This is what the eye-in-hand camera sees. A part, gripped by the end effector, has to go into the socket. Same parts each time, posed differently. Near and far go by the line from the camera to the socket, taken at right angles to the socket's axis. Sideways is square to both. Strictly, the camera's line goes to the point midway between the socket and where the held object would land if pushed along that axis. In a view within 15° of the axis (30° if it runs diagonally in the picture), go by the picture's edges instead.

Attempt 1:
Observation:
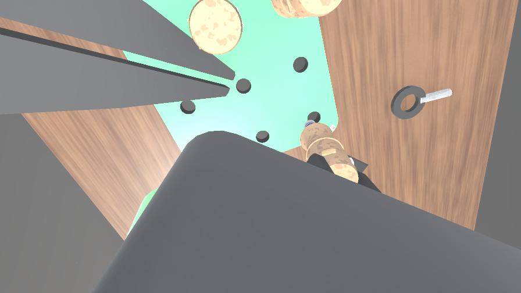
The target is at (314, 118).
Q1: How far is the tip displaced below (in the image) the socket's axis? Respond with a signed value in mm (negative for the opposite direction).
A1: 2.9
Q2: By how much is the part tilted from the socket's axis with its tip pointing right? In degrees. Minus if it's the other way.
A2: 7

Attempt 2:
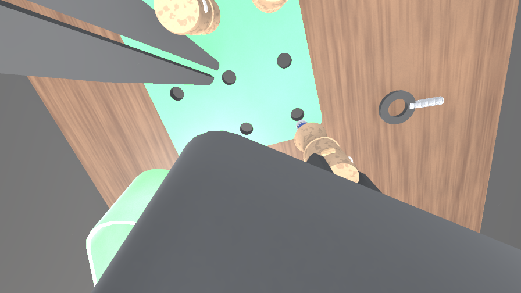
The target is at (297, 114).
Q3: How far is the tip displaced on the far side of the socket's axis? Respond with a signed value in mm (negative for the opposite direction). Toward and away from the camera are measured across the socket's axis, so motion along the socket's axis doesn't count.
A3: 4.2
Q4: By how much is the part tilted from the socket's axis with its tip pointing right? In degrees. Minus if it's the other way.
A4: -5

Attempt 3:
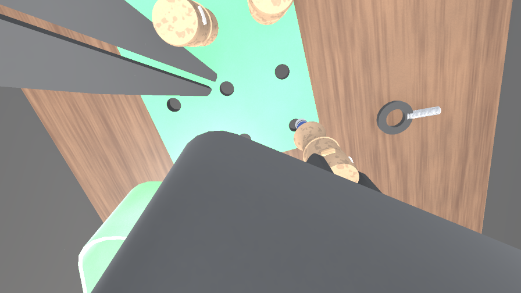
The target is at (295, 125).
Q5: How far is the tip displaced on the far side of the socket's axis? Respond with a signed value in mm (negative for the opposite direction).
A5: -1.9
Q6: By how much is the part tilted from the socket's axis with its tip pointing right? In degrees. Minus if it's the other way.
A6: -3

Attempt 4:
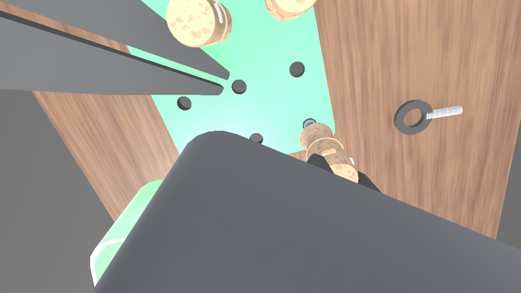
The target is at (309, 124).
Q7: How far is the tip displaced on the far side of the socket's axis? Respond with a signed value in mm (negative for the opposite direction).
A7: 0.0
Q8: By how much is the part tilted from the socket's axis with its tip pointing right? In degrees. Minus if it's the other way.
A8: 0

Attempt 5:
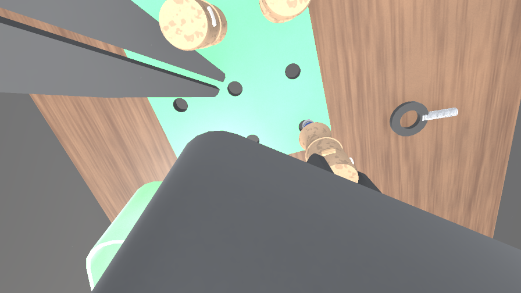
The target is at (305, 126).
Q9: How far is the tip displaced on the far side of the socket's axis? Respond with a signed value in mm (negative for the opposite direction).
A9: -0.8
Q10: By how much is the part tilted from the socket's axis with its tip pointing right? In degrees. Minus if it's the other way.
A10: -1

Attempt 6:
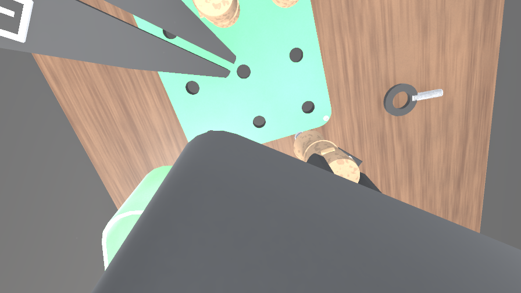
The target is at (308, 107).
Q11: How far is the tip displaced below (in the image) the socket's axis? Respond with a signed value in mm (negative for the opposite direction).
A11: 16.4
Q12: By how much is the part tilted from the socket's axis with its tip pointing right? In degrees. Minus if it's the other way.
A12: -3

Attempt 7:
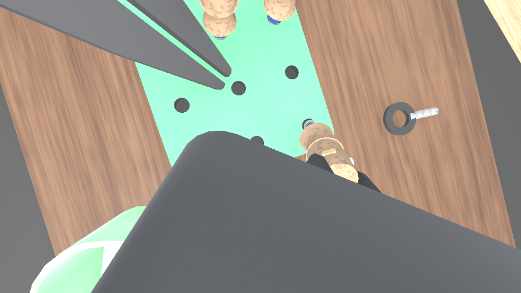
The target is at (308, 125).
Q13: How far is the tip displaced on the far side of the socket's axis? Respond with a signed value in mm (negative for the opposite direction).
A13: 0.0
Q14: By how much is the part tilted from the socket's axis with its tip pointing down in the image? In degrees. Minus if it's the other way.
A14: -22

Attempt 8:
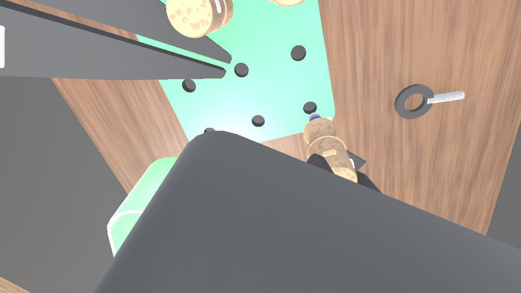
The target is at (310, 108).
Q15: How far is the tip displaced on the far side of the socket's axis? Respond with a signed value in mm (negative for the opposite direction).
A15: 2.9
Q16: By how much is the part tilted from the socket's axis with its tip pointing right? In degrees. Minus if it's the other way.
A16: 0
